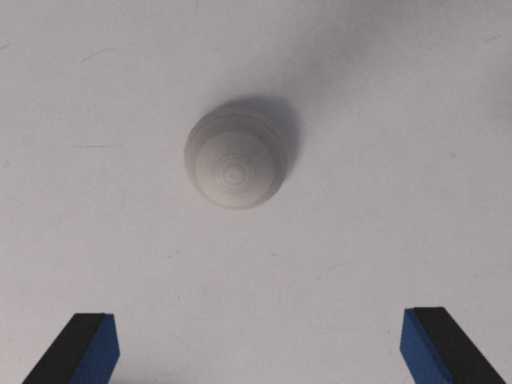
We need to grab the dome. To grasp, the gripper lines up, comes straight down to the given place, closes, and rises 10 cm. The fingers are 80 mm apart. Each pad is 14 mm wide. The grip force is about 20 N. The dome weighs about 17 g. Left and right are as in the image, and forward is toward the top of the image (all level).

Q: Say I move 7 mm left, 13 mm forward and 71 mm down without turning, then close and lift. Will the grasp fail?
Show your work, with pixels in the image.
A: Open fingertips: (147, 200) and (333, 196)
Their height above the table: 14 mm
Way in: clear.
The fingers overlap it by 8 mm from their tips.
They meet a corner or a slope.
That's too steep for friction to hold.
Answer: Yes.

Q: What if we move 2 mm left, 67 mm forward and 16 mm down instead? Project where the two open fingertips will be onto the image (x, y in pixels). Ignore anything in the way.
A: (100, 84) and (404, 78)

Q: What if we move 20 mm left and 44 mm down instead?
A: (100, 257) and (310, 253)

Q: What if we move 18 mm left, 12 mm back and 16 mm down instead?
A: (80, 332) and (324, 328)

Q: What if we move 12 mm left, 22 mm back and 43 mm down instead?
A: (125, 307) and (327, 303)

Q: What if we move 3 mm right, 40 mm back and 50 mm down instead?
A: (171, 332) and (357, 328)

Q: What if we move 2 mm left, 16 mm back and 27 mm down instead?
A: (140, 318) and (364, 314)

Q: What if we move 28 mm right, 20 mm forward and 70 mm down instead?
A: (228, 184) and (416, 180)
